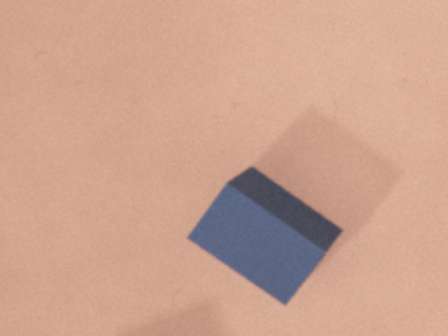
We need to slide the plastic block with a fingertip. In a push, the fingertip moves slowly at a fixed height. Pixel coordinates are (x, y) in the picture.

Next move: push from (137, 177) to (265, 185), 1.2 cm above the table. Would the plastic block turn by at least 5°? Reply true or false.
true
